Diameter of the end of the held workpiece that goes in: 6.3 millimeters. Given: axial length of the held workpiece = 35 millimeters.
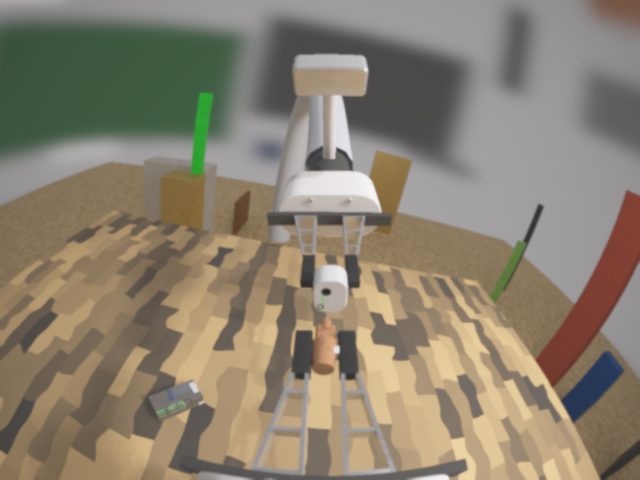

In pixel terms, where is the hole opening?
(326, 292)

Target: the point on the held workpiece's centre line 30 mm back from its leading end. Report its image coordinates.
(323, 361)

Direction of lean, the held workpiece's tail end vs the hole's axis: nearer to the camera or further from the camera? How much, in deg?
nearer, 2.2°

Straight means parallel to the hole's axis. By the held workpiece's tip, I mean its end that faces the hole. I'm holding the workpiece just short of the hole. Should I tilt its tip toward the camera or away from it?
Toward the camera.

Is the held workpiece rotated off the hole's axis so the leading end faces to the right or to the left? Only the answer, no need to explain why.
right

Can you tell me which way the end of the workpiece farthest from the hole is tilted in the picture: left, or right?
Left

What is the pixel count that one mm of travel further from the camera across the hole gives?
1.2

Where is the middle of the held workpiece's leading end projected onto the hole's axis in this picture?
(325, 315)

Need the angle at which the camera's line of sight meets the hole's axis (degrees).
41.1°

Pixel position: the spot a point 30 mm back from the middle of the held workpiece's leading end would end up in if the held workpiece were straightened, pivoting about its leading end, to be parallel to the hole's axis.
(325, 362)

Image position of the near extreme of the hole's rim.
(326, 288)

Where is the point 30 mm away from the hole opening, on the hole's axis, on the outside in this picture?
(325, 327)

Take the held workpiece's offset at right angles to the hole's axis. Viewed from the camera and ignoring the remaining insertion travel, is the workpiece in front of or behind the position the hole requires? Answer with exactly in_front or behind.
behind

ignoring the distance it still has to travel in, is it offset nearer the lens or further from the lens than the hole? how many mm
further from the lens, 4.3 mm

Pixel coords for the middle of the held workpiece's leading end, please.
(326, 320)

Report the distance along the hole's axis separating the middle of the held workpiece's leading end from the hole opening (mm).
20.5 mm

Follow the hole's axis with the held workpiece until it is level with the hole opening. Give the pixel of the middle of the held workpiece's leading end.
(326, 297)
